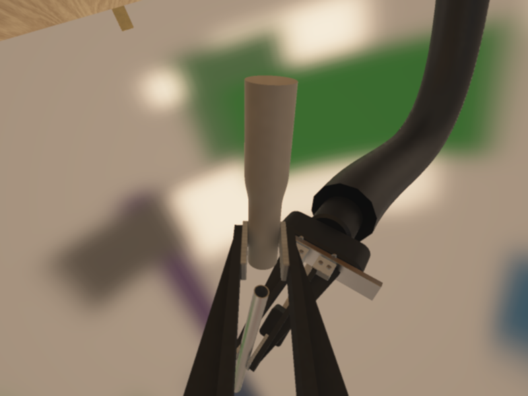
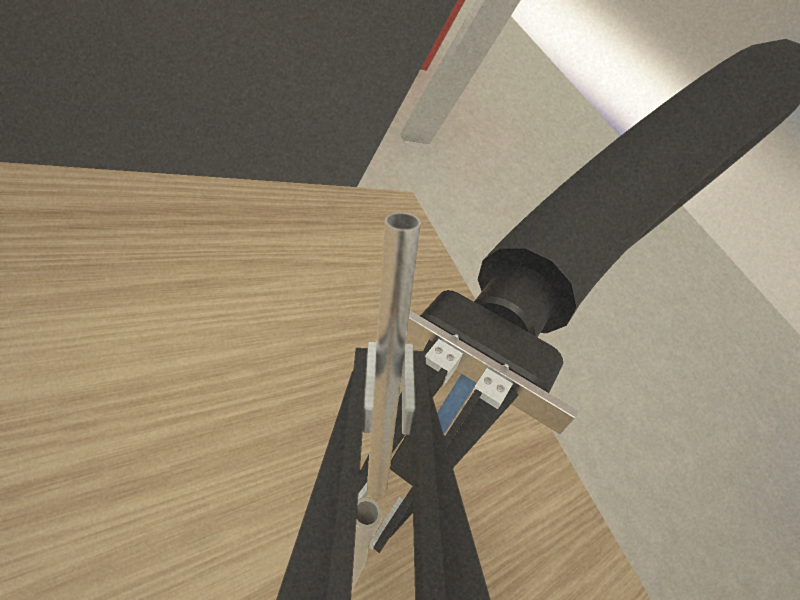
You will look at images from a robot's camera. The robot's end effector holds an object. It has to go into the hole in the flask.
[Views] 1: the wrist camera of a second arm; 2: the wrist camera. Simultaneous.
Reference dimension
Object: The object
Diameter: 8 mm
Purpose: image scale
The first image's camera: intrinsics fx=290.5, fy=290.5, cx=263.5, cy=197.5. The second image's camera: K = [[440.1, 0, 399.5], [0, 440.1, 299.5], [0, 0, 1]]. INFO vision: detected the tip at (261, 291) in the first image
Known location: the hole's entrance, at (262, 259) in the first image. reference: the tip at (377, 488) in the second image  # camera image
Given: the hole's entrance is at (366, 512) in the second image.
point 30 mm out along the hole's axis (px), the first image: (260, 302)
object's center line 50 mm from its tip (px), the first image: (248, 340)
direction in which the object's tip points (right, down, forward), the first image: [0.17, -0.79, -0.59]
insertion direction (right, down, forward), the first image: [0.04, -0.85, -0.52]
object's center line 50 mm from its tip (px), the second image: (384, 410)
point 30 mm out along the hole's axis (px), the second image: (381, 476)
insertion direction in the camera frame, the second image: [-0.23, 0.76, 0.61]
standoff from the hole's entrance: 2.22 cm
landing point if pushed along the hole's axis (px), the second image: (366, 514)
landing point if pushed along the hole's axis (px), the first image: (263, 259)

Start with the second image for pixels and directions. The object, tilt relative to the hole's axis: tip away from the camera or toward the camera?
away

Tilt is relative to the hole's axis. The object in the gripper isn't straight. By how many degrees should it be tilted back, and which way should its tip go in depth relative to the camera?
4°, tip toward the camera

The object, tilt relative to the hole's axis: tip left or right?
right

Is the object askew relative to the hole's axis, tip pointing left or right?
right

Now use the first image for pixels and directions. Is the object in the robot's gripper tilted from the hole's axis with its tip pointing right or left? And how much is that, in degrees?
right, 7°

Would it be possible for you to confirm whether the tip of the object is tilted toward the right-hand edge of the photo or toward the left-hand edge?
It is tilted toward the right-hand edge.
